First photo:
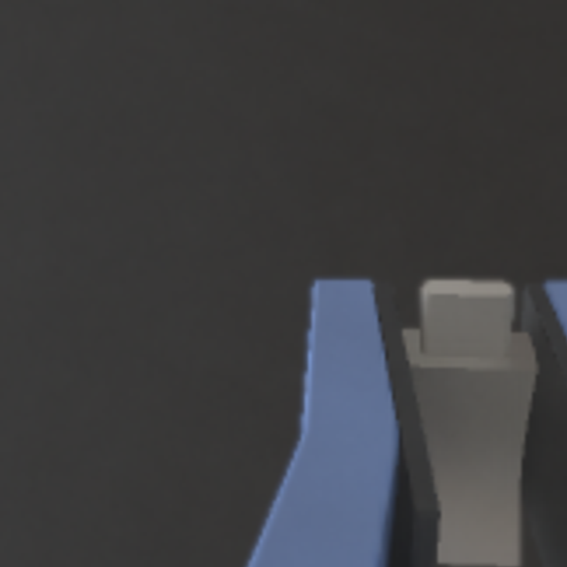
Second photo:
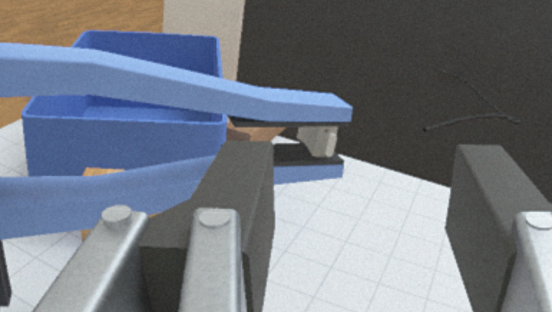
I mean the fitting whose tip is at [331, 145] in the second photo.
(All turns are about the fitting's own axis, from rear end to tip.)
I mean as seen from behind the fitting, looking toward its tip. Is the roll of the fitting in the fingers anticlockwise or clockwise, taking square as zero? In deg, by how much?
7 degrees anticlockwise

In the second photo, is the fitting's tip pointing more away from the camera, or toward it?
Toward

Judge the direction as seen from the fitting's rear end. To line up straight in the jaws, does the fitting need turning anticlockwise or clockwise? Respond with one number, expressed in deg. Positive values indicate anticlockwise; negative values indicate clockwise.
-7

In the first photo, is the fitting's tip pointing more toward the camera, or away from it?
Toward

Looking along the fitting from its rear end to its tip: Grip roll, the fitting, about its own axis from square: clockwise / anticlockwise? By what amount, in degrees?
7 degrees anticlockwise
